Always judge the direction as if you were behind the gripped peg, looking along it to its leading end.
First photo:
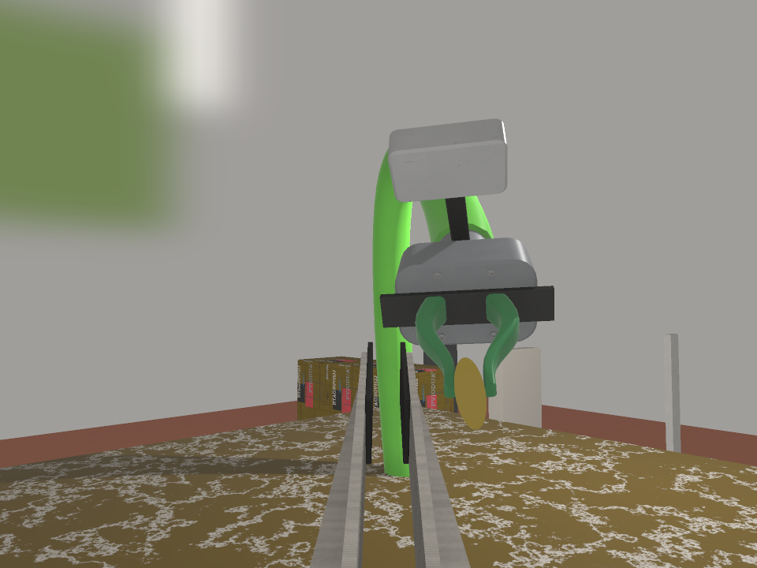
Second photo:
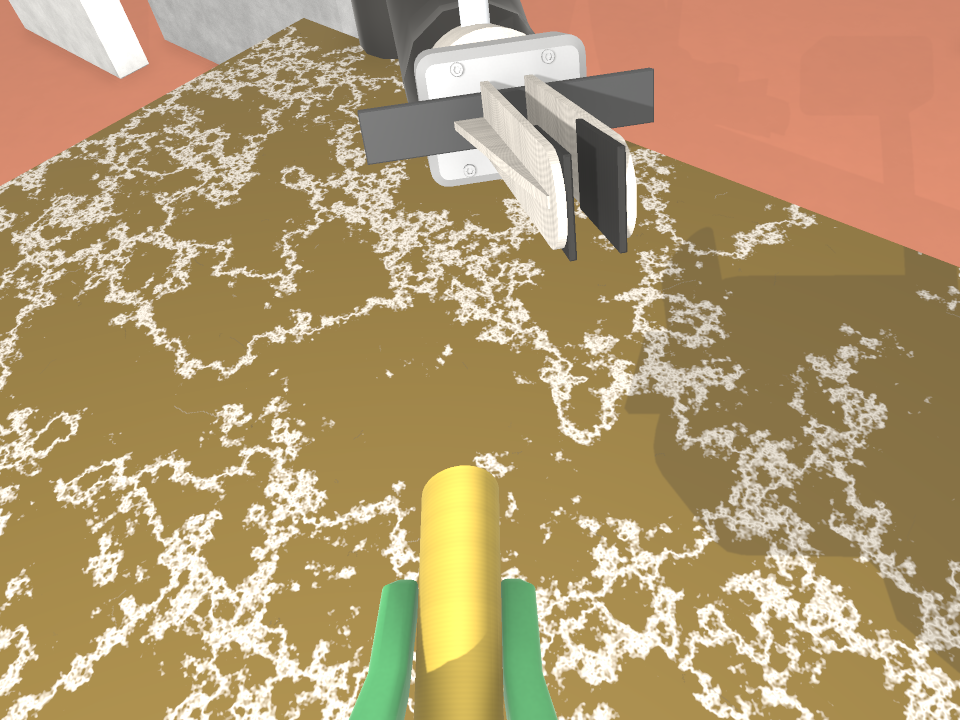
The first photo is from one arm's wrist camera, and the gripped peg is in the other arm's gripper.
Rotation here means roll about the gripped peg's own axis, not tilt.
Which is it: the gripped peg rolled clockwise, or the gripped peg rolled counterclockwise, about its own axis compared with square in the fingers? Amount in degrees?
clockwise, 7 deg
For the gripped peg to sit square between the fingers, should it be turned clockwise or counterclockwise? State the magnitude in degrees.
counterclockwise, 7 deg
